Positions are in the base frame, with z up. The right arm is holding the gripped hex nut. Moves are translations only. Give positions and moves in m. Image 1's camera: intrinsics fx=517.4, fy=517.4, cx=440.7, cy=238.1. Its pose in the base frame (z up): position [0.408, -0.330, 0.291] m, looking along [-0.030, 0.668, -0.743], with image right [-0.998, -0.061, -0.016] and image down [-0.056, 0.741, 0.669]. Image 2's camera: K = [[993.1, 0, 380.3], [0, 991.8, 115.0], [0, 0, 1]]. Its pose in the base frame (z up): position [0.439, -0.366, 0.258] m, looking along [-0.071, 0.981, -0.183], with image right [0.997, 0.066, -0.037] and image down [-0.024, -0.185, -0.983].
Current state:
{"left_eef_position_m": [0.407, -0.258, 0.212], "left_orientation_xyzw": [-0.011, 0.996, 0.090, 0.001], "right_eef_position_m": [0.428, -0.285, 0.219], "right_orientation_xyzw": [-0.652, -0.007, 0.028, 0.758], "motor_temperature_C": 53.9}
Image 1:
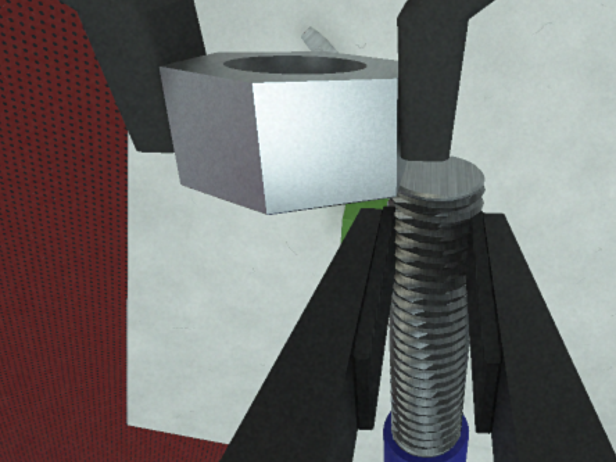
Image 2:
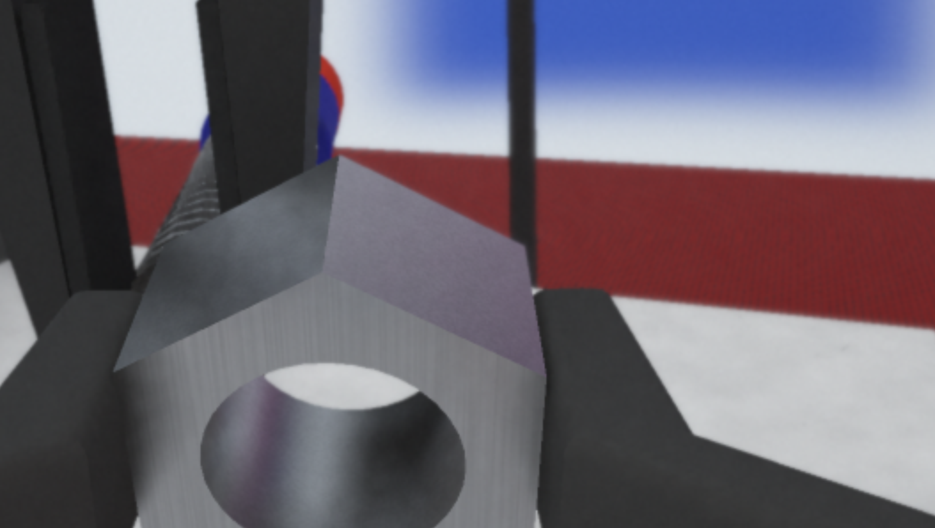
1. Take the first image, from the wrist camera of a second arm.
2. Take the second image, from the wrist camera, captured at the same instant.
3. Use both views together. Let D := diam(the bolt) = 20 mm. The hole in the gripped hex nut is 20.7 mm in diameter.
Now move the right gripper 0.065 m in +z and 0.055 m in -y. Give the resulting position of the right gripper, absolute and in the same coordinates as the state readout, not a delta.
[0.428, -0.340, 0.284]

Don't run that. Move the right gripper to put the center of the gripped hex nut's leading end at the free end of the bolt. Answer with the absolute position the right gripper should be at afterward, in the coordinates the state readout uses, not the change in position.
[0.406, -0.276, 0.204]
